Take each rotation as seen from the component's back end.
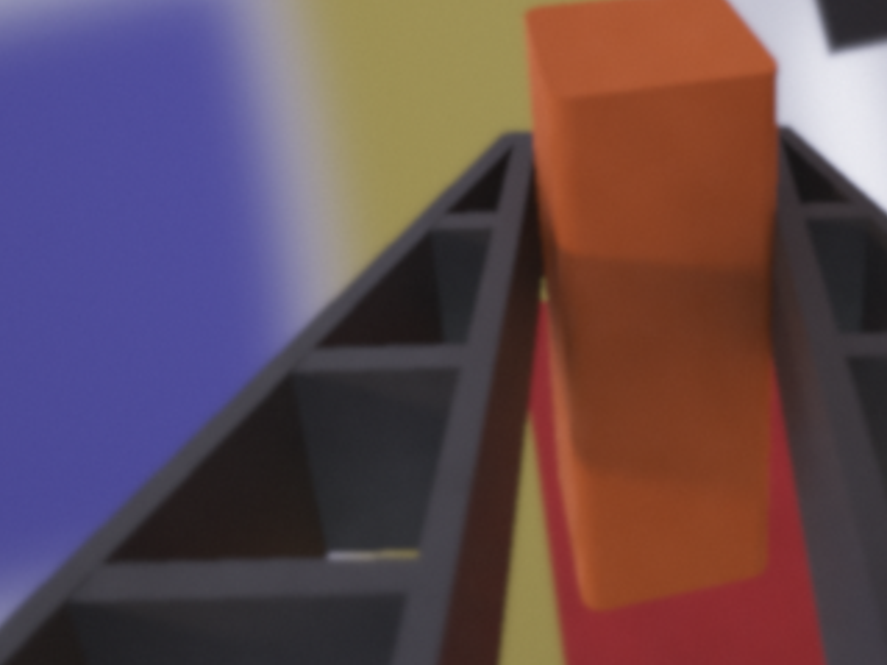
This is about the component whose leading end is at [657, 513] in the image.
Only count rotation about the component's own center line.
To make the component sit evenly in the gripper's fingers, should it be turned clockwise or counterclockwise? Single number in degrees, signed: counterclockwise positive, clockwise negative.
-12
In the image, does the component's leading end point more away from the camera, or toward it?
away
